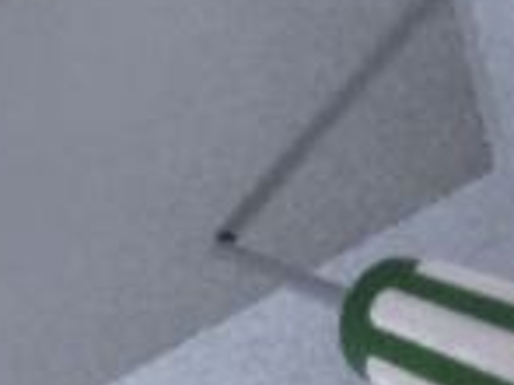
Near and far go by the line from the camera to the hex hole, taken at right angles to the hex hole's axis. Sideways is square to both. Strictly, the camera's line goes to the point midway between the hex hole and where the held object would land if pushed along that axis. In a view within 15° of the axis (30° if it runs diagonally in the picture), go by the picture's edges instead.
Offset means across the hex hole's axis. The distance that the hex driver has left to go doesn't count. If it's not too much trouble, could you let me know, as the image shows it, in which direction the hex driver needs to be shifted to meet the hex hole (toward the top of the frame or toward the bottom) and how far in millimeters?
Toward the top of the frame, 1.7 mm
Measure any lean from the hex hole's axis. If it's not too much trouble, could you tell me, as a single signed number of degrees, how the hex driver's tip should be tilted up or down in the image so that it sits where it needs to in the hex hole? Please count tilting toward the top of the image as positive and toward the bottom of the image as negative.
+3°
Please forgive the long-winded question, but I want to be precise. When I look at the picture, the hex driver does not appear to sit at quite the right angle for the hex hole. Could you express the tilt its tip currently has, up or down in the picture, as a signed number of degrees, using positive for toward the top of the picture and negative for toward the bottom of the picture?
-3°
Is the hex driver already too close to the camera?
Yes
